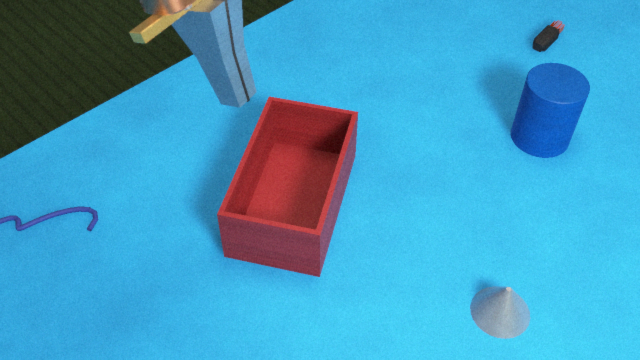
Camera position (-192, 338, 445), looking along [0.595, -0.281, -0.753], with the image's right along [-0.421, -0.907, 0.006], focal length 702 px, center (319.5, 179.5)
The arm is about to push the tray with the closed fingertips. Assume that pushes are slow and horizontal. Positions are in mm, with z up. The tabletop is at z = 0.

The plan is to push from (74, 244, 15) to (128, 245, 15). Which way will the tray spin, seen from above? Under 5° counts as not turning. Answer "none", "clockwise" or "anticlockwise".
clockwise
